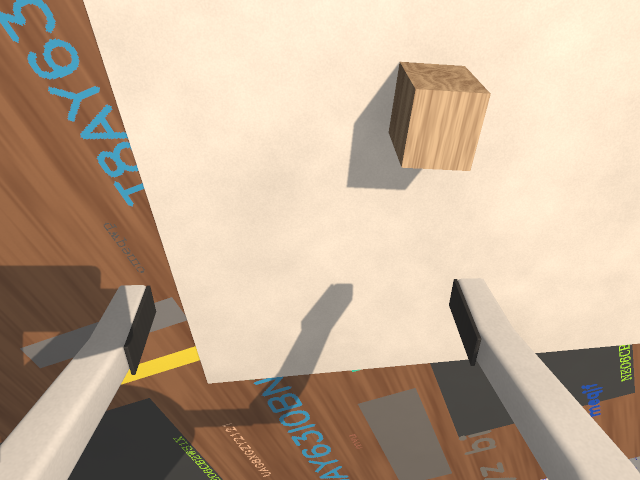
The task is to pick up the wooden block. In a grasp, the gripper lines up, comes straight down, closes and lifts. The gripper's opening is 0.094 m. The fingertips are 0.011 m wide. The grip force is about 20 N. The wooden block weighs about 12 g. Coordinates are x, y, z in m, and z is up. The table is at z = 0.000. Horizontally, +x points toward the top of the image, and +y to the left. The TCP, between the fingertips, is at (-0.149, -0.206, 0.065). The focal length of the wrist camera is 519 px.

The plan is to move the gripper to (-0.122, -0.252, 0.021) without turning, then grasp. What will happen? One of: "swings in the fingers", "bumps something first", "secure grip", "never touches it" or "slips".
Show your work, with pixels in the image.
Open fingertips: (297, 155) and (557, 152)
Their height above the table: 0.021 m
Way in: clear.
The fingers overlap it by 0.009 m from their tips.
Width at the pads: 0.024 m
Once gripped, the pads press on it head-on.
Weight: about 12 g
Center of mass: (434, 115), 0.012 m horizontally from the middle of where it's gripped
The pads can hold that.
Answer: secure grip
